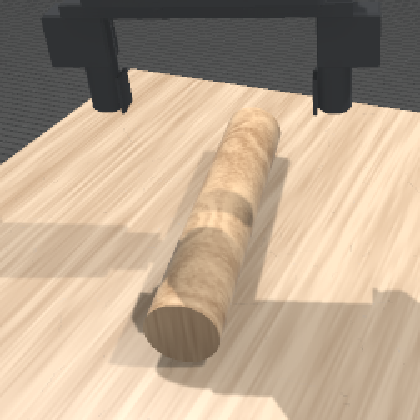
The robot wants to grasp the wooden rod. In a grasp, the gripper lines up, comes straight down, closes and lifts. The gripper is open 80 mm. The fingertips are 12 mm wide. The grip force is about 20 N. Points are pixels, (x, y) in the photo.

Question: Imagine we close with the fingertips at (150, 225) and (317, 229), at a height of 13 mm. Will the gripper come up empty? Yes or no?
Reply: No
